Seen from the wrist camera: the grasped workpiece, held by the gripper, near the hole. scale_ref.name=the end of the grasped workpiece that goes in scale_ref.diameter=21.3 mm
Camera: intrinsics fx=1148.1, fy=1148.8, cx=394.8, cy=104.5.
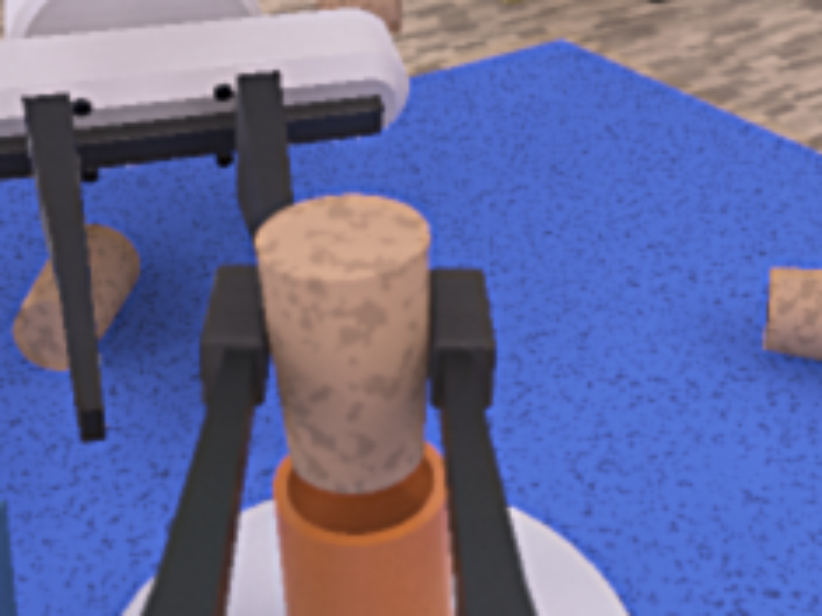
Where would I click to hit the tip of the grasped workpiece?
(357, 445)
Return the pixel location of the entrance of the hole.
(360, 480)
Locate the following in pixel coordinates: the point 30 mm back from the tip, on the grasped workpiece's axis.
(344, 261)
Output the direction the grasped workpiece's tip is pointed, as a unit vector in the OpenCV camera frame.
[0.04, 0.92, 0.39]
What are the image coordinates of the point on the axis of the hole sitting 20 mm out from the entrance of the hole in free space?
(353, 366)
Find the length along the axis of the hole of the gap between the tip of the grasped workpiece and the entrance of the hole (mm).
7.7 mm
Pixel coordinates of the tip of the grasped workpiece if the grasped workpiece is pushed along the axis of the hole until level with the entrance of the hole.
(359, 489)
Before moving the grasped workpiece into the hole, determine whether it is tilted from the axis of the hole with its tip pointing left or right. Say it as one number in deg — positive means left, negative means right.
0
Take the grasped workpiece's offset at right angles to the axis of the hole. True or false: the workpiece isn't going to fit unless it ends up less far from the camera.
False
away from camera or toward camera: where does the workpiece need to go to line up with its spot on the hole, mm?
away from camera, 1.8 mm
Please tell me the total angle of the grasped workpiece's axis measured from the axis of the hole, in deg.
0°
